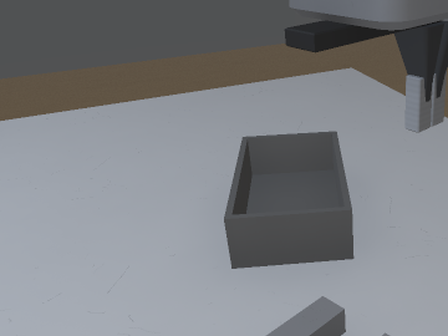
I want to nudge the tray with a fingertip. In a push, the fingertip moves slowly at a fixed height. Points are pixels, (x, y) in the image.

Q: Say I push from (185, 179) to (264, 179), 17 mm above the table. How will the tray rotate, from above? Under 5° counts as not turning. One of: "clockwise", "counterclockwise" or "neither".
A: clockwise
